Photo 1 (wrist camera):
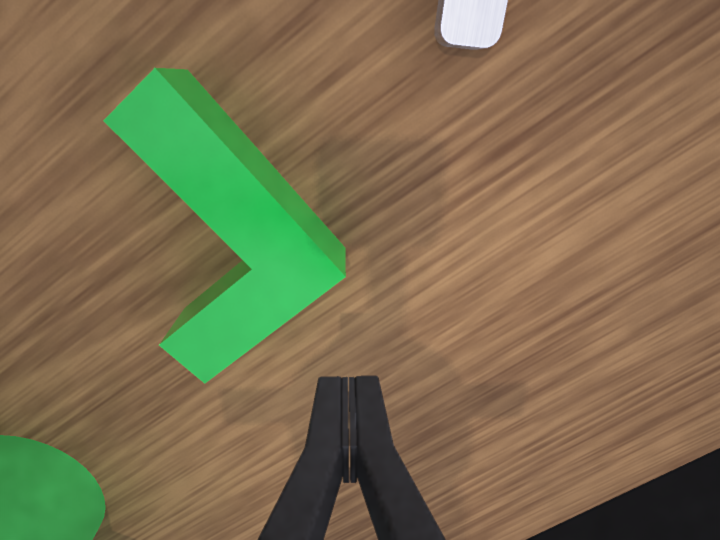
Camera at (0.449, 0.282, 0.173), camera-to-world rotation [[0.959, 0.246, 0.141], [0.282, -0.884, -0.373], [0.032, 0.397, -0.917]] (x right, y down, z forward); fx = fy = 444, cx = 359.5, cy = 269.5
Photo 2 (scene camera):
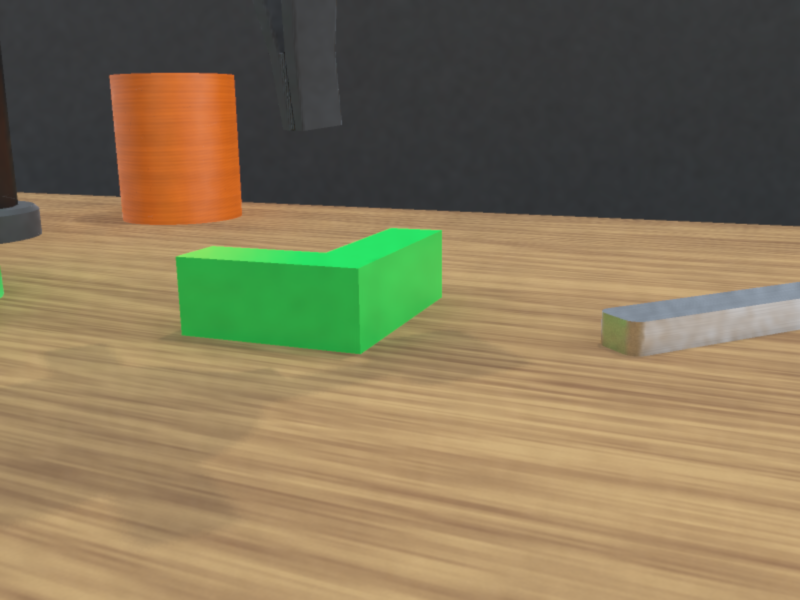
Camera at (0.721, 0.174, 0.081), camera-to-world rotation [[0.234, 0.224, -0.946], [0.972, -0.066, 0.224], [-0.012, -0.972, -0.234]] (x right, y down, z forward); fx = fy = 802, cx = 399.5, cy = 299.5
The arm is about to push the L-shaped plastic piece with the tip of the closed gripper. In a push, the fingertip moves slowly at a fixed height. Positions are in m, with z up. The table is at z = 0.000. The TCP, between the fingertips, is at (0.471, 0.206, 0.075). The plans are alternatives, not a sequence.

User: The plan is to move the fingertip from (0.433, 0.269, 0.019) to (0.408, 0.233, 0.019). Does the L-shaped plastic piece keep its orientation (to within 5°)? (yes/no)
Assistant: no

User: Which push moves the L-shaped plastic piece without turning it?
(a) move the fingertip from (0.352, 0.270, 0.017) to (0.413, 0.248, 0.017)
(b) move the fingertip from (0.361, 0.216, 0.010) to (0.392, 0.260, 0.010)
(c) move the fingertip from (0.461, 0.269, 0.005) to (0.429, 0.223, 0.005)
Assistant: (c)

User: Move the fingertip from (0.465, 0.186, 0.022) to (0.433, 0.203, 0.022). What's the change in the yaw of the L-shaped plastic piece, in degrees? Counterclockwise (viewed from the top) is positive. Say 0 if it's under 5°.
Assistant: -12

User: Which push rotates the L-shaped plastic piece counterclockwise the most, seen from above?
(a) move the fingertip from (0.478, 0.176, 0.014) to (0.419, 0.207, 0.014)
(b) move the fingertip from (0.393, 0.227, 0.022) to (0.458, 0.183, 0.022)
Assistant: (b)

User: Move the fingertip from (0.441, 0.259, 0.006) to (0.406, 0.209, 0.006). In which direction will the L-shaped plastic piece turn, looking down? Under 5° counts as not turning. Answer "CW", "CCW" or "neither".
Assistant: CCW

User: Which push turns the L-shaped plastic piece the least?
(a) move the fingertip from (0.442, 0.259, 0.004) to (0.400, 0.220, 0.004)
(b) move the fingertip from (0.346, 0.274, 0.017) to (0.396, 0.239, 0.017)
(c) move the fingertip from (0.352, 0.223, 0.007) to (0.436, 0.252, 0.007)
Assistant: (b)

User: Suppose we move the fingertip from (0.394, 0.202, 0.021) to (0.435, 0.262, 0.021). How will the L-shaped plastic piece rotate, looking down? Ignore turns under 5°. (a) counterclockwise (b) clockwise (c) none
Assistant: b
